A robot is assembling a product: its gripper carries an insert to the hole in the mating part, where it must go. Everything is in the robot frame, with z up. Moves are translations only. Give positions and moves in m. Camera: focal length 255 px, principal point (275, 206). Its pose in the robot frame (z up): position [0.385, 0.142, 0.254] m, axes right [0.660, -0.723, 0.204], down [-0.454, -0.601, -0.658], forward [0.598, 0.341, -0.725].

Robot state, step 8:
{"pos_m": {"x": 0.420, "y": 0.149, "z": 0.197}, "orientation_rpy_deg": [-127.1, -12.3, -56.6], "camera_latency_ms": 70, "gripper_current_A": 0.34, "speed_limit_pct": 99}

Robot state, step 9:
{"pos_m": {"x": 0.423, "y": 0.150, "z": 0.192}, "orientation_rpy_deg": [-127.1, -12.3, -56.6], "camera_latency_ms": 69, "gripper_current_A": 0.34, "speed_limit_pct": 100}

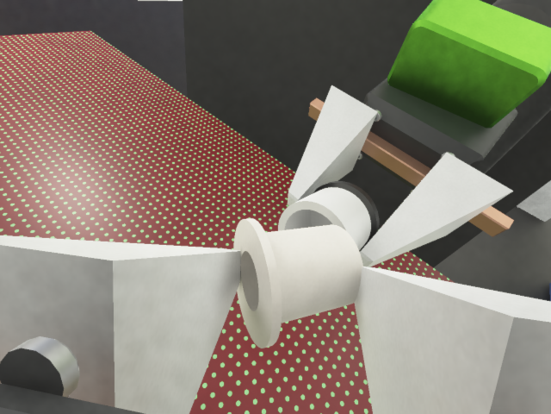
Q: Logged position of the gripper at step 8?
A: {"x": 0.420, "y": 0.149, "z": 0.197}

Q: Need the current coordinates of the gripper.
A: {"x": 0.423, "y": 0.150, "z": 0.192}

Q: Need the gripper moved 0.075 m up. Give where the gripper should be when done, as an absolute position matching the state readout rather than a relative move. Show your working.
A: Now at {"x": 0.423, "y": 0.150, "z": 0.192}
Move by {"x": 0.000, "y": 0.000, "z": 0.075}
x: 0.423 + 0.000 = 0.423
y: 0.150 + 0.000 = 0.150
z: 0.192 + 0.075 = 0.267
Answer: {"x": 0.423, "y": 0.150, "z": 0.267}

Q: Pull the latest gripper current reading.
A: 0.34 A
